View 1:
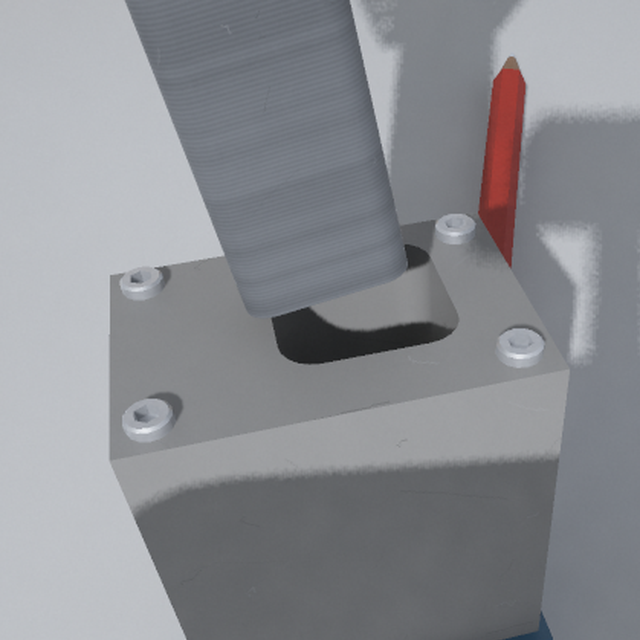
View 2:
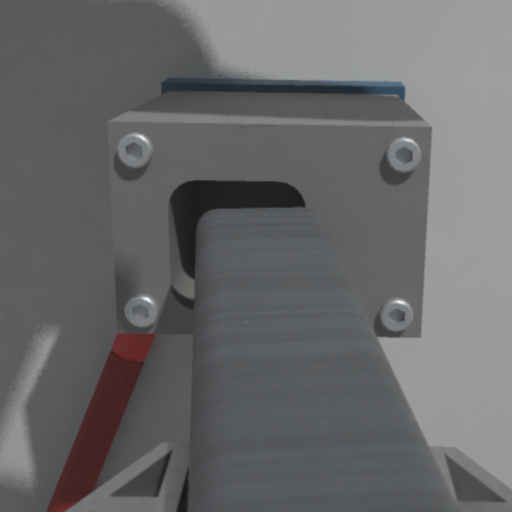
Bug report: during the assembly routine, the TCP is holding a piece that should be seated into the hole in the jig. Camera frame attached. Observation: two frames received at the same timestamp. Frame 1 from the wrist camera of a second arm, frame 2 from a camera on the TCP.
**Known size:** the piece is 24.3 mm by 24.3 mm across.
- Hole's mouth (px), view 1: [358, 299]
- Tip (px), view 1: [318, 257]
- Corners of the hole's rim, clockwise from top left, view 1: [259, 267], [421, 238], [468, 335], [282, 371]
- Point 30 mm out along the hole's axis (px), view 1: [338, 110]
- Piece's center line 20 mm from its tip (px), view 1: [279, 130]
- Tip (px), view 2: [260, 267]
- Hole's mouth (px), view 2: [237, 247]
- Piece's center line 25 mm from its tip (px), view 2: [270, 322]
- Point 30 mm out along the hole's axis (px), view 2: [220, 298]
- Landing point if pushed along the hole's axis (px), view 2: [262, 256]
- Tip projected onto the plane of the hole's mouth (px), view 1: [323, 298]
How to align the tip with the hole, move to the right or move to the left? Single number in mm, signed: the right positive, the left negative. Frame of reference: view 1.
5.3
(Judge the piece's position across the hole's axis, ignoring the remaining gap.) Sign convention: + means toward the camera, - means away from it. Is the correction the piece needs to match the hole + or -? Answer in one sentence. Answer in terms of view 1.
The correction is +.
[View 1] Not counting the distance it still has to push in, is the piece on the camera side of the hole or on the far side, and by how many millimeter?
On the far side, 1.3 mm.
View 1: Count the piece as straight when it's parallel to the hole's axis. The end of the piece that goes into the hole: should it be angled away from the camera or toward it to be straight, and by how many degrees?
Away from the camera, 2°
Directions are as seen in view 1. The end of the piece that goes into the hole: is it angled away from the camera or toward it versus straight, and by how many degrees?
Toward the camera, 2°
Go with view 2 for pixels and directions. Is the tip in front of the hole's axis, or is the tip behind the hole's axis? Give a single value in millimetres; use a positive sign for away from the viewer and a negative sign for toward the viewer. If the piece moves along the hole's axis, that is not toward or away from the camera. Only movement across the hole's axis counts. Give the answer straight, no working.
0.5
